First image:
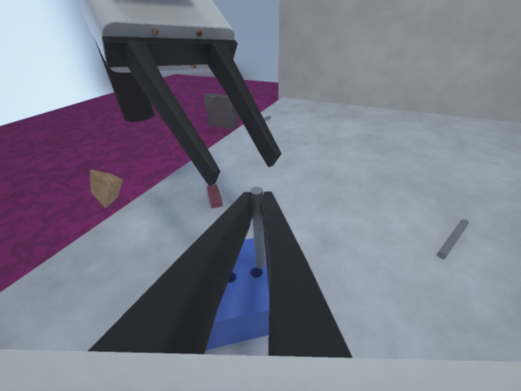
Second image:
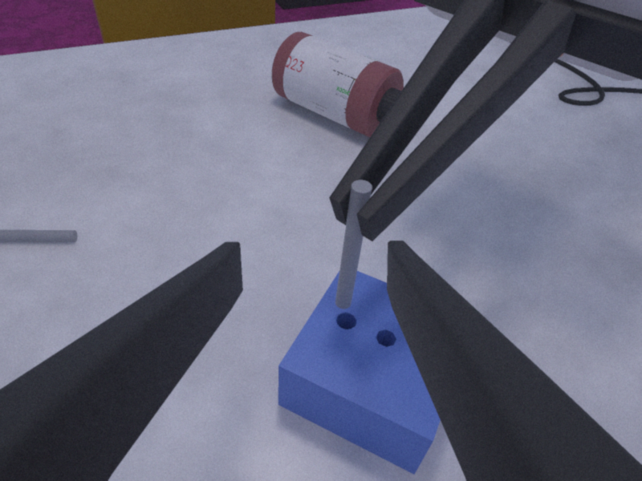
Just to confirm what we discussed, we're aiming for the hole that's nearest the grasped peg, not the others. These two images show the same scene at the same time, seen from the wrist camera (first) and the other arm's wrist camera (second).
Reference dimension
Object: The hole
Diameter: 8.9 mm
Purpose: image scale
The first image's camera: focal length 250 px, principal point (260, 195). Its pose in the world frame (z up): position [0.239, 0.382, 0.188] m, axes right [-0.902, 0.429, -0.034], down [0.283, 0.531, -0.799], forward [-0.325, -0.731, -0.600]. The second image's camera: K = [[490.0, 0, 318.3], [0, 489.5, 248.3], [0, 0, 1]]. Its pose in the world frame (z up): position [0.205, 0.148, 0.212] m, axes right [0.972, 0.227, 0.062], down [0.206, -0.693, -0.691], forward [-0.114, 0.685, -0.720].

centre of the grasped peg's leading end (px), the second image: (343, 302)
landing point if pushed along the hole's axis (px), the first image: (261, 272)
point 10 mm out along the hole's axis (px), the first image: (255, 263)

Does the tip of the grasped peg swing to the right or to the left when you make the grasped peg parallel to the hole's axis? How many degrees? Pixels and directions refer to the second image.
0°

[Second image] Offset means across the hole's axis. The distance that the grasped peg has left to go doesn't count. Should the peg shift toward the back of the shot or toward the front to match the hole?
Toward the front

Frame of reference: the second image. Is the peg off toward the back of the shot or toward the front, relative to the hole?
Toward the back
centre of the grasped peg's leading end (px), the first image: (260, 264)
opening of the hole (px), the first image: (256, 272)
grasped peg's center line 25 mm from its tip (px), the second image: (349, 263)
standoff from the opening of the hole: 9.6 mm
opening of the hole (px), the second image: (346, 320)
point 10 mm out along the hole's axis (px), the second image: (348, 306)

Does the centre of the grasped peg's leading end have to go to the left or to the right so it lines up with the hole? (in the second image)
right

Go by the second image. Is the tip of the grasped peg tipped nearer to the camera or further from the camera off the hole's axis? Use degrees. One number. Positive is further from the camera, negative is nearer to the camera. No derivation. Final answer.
0
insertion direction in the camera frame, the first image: [0.03, 0.80, 0.60]
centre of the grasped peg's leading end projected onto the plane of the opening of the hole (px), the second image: (341, 315)
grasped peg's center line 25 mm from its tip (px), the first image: (259, 239)
